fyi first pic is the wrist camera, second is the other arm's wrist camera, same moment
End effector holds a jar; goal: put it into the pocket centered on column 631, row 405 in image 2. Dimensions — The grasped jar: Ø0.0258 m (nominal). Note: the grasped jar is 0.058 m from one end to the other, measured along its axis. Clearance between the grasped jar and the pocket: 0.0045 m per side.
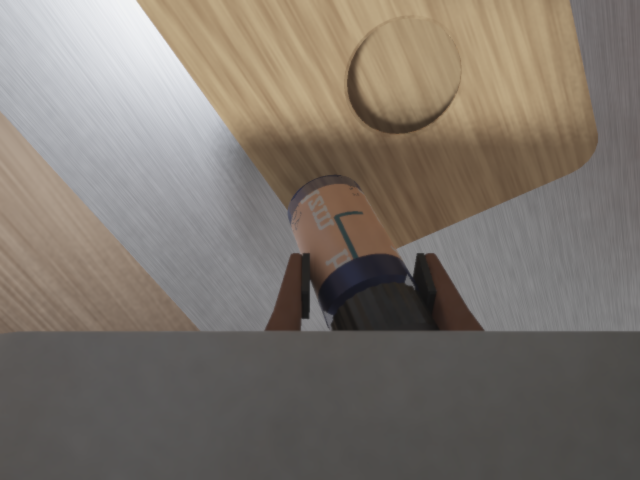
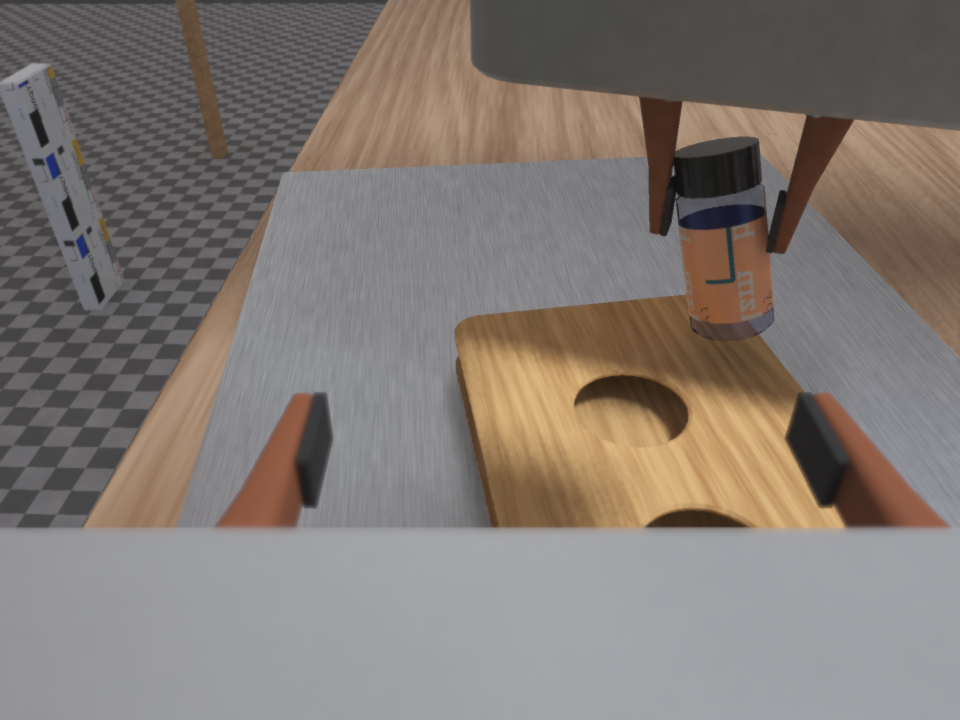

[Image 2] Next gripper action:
Swing the jar's rear end 16° right and 10° closer to the camera, pivoting on its leading end. Shift the jar 25.7 mm left and 35.2 mm closer to the camera. Then push it straight in.
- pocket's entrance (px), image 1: (404,81)
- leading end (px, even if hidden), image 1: (324,203)
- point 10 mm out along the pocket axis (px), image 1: (410,92)
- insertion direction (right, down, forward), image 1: [0.00, -0.58, 0.82]
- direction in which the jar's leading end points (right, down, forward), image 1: [-0.28, -0.67, 0.69]
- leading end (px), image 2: (732,327)
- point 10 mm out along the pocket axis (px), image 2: (634,380)
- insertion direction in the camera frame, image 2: [0.01, 0.80, 0.60]
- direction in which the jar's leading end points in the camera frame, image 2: [0.21, 0.90, 0.38]
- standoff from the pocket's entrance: 11.3 mm
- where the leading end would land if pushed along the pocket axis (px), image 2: (725,355)
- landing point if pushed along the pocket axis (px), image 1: (323,186)
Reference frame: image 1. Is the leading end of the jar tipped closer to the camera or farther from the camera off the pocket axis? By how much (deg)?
closer, 13°
